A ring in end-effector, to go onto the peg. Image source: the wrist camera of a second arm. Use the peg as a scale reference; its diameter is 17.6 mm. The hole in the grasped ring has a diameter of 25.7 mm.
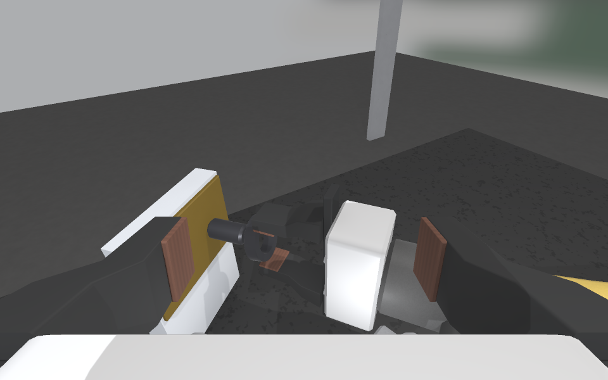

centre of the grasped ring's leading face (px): [256, 236]
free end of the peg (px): [245, 234]
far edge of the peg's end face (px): [248, 235]
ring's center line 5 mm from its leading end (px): [261, 237]
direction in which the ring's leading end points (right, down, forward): [-0.93, -0.02, 0.36]
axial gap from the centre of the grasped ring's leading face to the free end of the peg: 9.8 mm
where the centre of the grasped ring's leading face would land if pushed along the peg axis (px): [245, 234]
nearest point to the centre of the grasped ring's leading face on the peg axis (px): [256, 237]

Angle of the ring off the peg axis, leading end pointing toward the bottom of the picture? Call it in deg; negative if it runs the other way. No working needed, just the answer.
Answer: 6.3

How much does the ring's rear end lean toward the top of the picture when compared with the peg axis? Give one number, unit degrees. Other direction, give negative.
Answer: 6.3

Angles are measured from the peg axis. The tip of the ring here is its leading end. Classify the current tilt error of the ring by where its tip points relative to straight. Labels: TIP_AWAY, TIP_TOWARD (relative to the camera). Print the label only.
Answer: TIP_AWAY

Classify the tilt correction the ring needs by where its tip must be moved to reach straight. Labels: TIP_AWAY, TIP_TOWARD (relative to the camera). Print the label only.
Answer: TIP_TOWARD
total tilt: 9.7°
